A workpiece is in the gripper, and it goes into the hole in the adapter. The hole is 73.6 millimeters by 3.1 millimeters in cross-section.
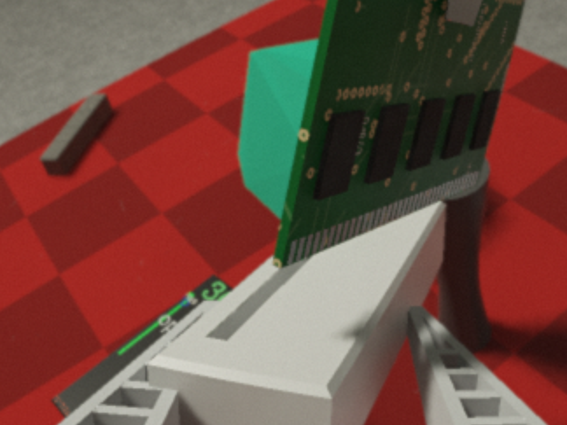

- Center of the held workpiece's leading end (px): [397, 217]
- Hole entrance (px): [298, 259]
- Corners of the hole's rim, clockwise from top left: [207, 336], [343, 209], [356, 211], [226, 339]
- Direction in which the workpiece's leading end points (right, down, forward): [-0.20, 0.93, 0.30]
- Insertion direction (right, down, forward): [-0.01, 0.98, 0.21]
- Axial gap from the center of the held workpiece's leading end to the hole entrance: 0.0104 m
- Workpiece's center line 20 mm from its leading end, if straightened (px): [401, 105]
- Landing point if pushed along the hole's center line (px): [395, 272]
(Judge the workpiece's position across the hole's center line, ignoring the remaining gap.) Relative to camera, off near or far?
Near
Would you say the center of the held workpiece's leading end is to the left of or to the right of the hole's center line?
Right
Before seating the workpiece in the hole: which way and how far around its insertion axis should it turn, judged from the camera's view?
counterclockwise 16.4°
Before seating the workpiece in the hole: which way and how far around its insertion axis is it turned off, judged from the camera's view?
clockwise 16.4°
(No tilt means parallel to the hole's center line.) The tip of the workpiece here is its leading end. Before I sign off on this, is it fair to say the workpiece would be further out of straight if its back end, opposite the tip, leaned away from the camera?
No
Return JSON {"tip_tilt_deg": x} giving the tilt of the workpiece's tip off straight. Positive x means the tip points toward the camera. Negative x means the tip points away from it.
{"tip_tilt_deg": -4.7}
